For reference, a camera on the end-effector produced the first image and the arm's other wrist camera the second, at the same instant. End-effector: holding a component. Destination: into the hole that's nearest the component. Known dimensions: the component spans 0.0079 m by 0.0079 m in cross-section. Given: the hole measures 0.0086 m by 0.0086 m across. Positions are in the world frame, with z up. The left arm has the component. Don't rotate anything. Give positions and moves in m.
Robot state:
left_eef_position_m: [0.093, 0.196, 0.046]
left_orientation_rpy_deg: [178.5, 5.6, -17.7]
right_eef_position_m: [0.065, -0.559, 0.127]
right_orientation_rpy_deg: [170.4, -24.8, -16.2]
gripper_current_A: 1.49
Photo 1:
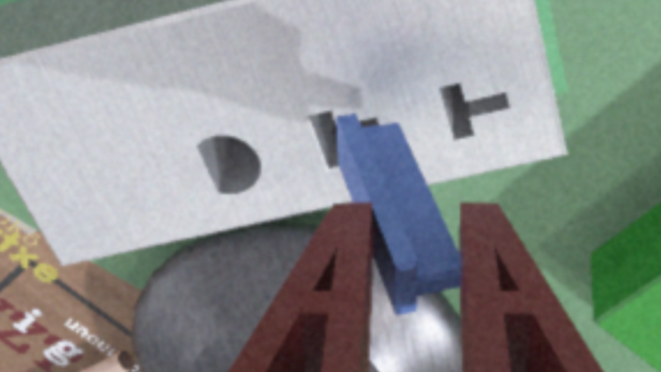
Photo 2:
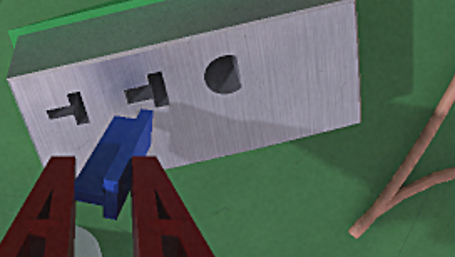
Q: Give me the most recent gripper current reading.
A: 1.49 A
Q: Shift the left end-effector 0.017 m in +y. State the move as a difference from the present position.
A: [0.000, 0.017, 0.000]
